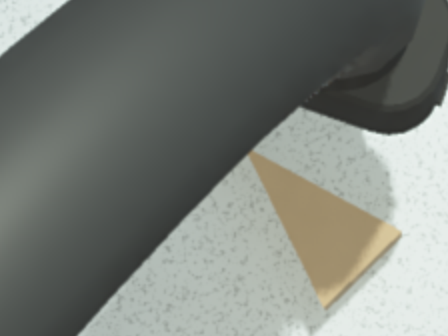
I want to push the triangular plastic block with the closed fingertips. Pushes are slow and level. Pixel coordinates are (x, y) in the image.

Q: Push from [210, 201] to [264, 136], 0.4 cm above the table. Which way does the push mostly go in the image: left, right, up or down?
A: up

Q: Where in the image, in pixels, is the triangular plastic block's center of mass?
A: [323, 231]

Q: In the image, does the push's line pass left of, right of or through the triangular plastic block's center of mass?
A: Left of it

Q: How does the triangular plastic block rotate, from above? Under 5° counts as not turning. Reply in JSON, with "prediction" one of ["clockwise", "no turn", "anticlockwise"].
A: {"prediction": "clockwise"}
